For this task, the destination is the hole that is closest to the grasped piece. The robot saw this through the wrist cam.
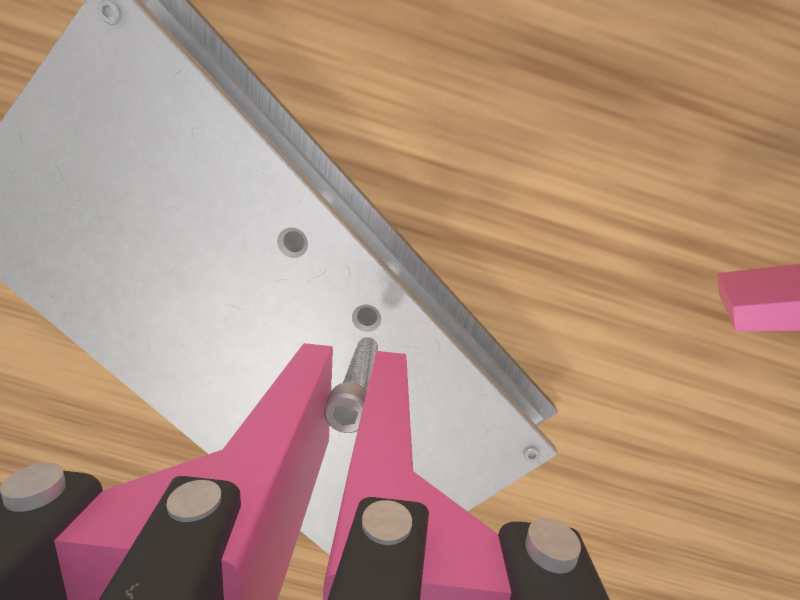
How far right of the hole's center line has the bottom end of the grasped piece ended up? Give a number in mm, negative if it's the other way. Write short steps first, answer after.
Tip at (367, 346), hole at (366, 318)
Gap along the axis ≈ 12.4 mm
Pushed straight in, it lands at (373, 325)
Its miss has a component of 8.9 px right
Scale that way ≈ 3.88 px/mm
Offset = 8.9 / 3.88 = 2.3 mm
Answer: 2.3
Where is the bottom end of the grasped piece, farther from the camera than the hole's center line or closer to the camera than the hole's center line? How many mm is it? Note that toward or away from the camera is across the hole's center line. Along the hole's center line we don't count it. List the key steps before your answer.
Tip at (367, 346), hole at (366, 318)
Gap along the axis ≈ 12.4 mm
Pushed straight in, it lands at (373, 325)
Its miss has a component of 4.8 px farther from the camera
Scale that way ≈ 3.57 px/mm
Offset = 4.8 / 3.57 = 1.3 mm
Answer: 1.3 mm farther
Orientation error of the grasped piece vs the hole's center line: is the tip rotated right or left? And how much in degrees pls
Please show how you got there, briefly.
Tip at (367, 346)
20 mm back along its center line: (354, 388)
If it were straight, that would be at (355, 391)
The difference has a component of 1.9 px left
At about 5.25 px/mm, that's 1.9 / 5.25 = 0.4 mm
Its tail end leans asin(0.4 / 20) = 1° that way, so its tip points right
Answer: 1 degree right
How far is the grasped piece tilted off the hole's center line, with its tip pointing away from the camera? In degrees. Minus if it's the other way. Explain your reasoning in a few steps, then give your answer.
If it were straight, the grasped piece would be seen about 27° from end-on
It's seen about 25° from end-on
Its tail end leans 27 - 25 = 2° closer to the camera, so its tip points farther from the camera
Answer: 2
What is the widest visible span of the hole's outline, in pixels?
20
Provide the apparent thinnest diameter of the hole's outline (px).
19
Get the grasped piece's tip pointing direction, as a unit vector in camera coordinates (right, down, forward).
[0.06, -0.30, 0.95]
